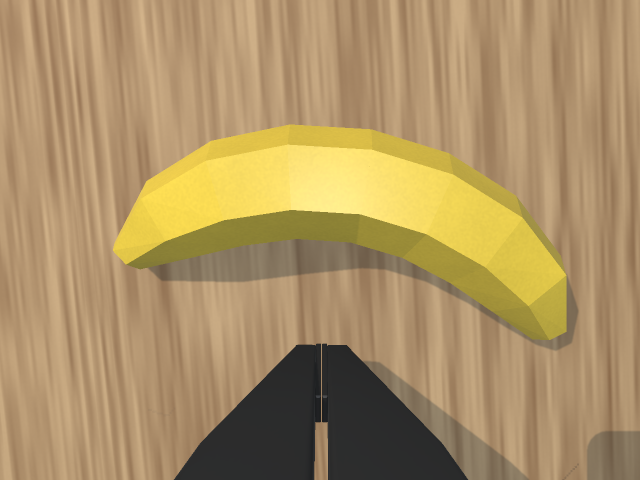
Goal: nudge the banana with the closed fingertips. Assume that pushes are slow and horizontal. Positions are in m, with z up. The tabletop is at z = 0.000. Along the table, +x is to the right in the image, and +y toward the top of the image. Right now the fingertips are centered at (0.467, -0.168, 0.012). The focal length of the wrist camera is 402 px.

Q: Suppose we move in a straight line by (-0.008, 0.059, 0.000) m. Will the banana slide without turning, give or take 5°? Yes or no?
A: No

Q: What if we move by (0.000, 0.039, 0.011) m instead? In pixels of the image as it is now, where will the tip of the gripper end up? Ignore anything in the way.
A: (321, 207)
